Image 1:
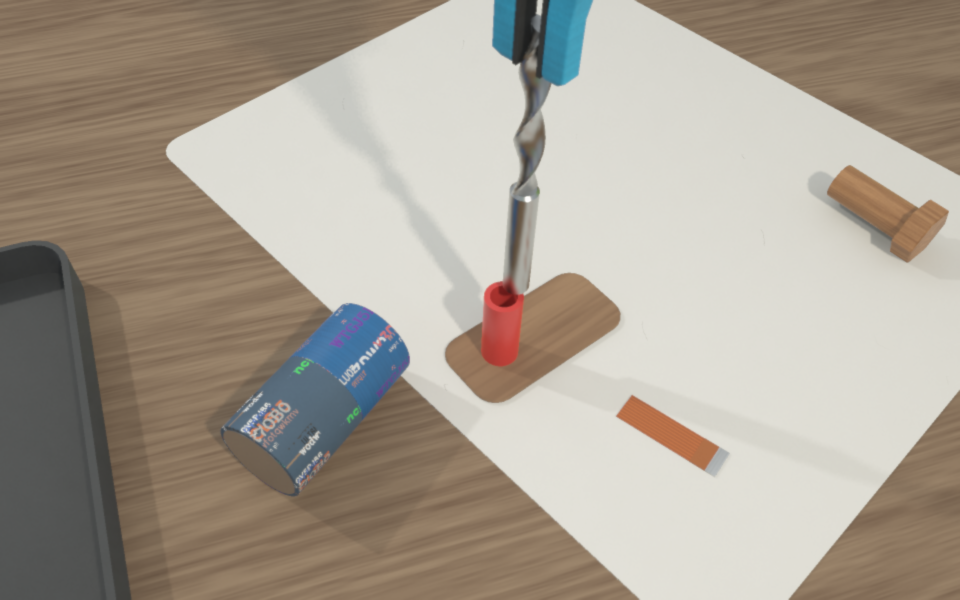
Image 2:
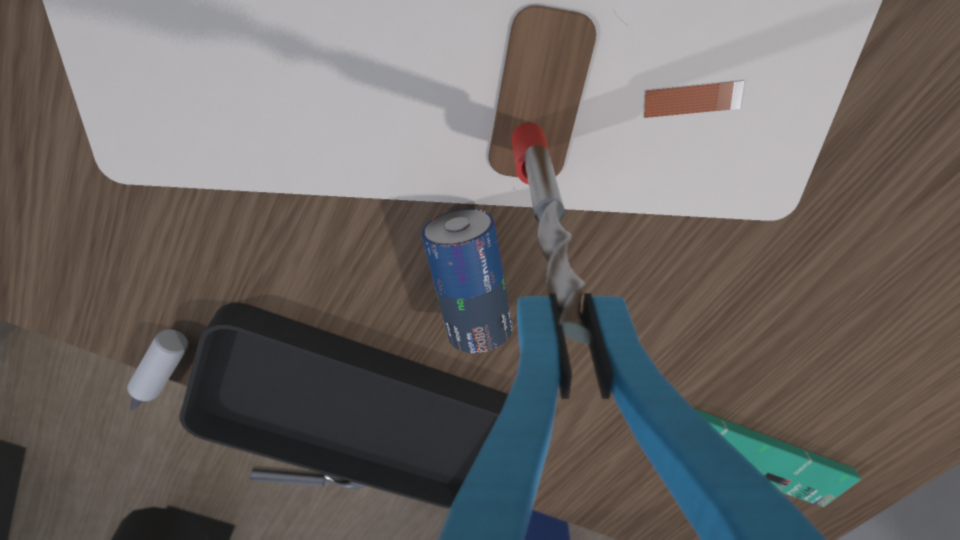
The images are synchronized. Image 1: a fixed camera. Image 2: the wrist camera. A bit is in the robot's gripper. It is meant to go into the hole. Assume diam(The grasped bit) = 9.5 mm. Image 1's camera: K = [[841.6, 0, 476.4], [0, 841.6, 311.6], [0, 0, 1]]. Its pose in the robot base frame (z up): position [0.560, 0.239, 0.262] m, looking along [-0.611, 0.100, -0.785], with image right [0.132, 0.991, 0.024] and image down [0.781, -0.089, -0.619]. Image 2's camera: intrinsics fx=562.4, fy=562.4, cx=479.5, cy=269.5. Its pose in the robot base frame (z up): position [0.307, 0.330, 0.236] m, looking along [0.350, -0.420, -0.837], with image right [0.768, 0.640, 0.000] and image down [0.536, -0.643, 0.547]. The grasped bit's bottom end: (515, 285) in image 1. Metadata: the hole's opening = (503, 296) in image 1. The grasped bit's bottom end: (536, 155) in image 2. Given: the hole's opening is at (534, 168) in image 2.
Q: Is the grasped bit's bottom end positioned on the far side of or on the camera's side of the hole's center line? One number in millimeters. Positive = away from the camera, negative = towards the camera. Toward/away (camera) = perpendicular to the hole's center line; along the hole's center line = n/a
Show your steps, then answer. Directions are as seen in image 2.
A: Image 2: leading end at (536, 155), hole at (534, 168)
Image 1: leading end at (515, 285), hole at (503, 296)
Let g be the gap along the axis, d the offset away from image 2's camera, and s the offset to the right in image 2
s ≈ 1.9 mm
In image 2 it looks -4.3 mm out along the axis: 0.4 g + 0.92 d - 0.01 s = -4.3
In image 1 it looks 4.0 mm out along the axis: 0.64 g - 0.71 d - 0.31 s = 4.0
Solving: g = 1.4 mm, d = -5.2 mm
Final answer: -5.2

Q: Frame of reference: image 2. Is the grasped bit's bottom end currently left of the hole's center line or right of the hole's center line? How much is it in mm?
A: Right, 1.9 mm
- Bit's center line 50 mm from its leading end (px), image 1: (525, 180)
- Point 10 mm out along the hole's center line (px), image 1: (505, 277)
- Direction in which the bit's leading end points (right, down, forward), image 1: [-0.02, 0.62, 0.79]
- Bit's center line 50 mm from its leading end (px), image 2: (550, 218)
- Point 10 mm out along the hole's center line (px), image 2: (536, 179)
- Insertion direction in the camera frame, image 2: [0.00, -0.55, 0.84]
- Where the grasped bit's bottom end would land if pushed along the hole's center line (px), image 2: (536, 154)
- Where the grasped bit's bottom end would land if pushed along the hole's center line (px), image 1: (515, 288)

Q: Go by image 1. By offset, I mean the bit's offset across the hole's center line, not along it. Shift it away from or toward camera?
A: Toward

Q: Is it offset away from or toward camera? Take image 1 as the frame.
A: Away
